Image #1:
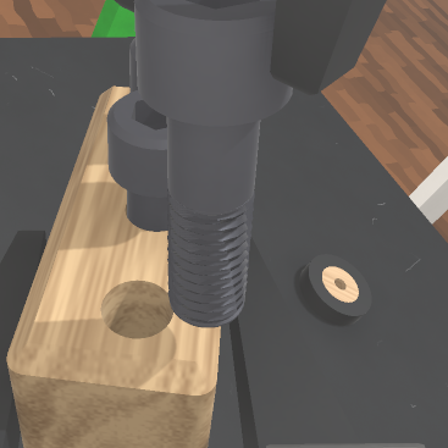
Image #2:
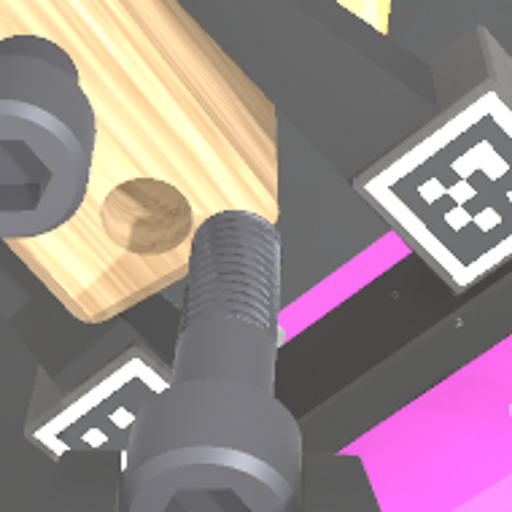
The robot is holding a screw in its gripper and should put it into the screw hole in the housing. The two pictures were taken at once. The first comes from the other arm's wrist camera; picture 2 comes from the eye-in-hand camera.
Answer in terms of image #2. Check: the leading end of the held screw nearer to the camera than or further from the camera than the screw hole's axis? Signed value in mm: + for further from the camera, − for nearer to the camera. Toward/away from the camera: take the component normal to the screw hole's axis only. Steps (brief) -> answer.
Image #2: leading end at (237, 245), screw hole at (146, 217)
Image #1: leading end at (206, 299), screw hole at (137, 308)
Let g be the gap along the axis, d the offset away from image #2's camera, and s the offset to the right in image #2
s ≈ 8.1 mm
In image #2 it looks 1.6 mm out along the axis: 0.54 g + 0.84 d - 0.05 s = 1.6
In image #1 it looks 0.9 mm out along the axis: 0.63 g - 0.54 d - 0.56 s = 0.9
Solving: g = 6.9 mm, d = -2.0 mm
So: -2.0
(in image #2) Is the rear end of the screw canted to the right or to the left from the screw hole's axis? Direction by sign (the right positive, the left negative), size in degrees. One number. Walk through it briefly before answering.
Leading end at (237, 245)
30 mm back along its center line: (211, 485)
If it were straight, that would be at (235, 485)
The difference has a component of 23.3 px to the left
At about 14.35 px/mm, that's 23.3 / 14.35 = 1.6 mm
Its rear end leans asin(1.6 / 30) = 3° that way, so its leading end points to the right
So: -3
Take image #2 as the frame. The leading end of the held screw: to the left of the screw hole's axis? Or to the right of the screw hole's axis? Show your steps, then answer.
Leading end at (237, 245), screw hole at (146, 217)
Gap along the axis ≈ 6.9 mm
Pushed straight in, it lands at (238, 203)
Its miss has a component of 90.5 px to the right
Scale that way ≈ 11.19 px/mm
Offset = 90.5 / 11.19 = 8.1 mm
So: Right
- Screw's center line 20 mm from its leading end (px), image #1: (212, 140)
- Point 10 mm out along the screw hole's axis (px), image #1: (137, 247)
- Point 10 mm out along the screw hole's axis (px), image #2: (140, 281)
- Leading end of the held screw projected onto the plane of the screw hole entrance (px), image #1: (202, 340)
